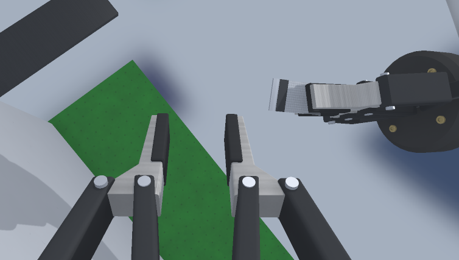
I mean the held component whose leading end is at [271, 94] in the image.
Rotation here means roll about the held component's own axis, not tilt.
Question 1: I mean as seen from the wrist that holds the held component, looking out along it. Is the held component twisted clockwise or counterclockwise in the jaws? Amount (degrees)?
Counterclockwise, 19°
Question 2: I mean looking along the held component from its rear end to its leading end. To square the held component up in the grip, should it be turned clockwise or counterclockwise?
Clockwise
